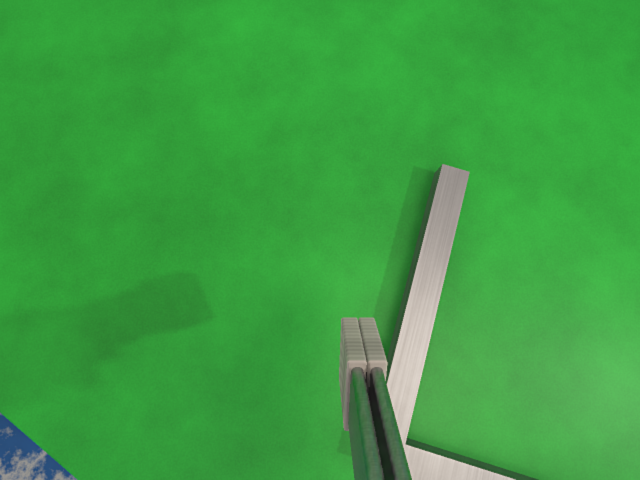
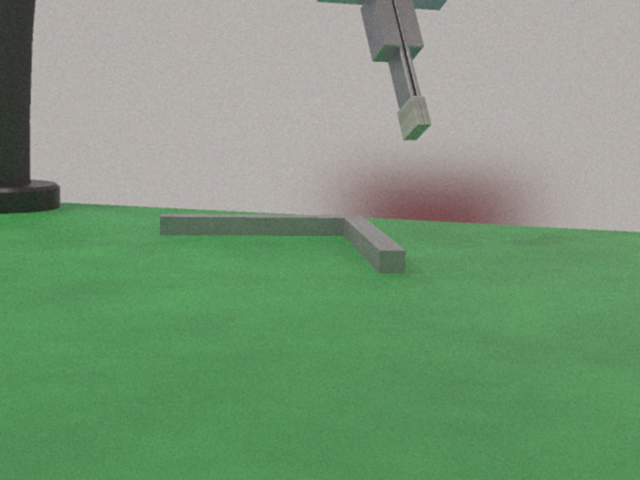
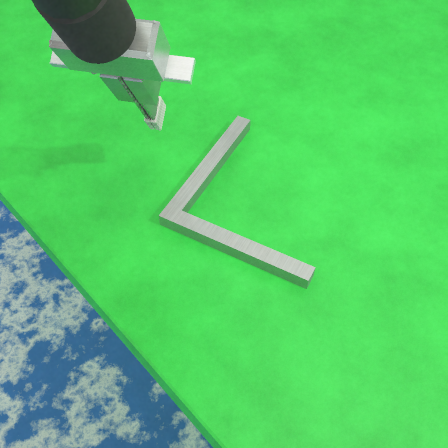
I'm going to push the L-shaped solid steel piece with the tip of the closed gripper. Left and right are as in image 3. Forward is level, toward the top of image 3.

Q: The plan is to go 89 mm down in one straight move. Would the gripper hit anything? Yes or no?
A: Yes
